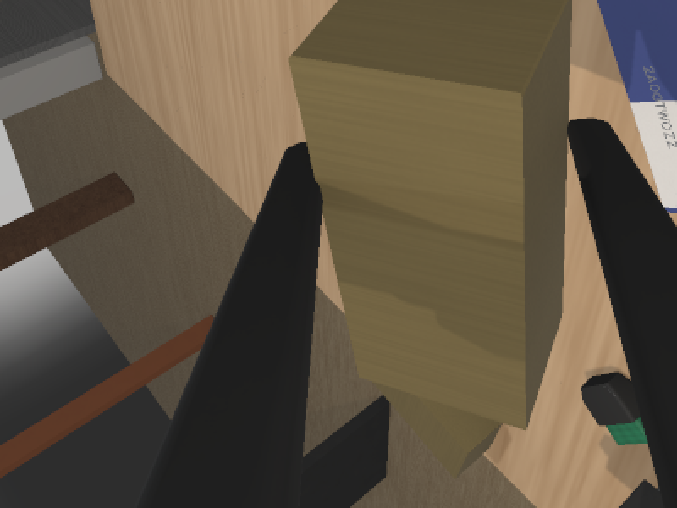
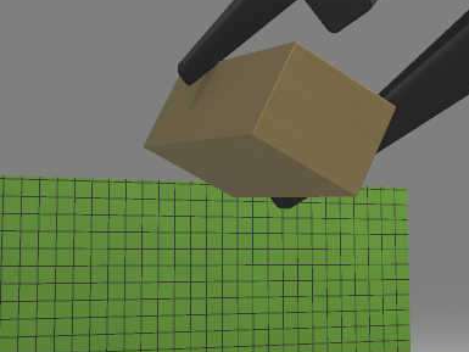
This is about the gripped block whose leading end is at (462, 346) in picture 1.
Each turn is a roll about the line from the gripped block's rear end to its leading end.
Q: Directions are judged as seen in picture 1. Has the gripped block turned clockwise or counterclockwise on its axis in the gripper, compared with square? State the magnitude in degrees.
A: clockwise, 23°

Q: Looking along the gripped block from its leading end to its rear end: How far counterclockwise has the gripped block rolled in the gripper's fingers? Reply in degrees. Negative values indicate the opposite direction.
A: +23

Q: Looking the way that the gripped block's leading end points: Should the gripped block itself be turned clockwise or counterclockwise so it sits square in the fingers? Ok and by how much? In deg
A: counterclockwise, 23°
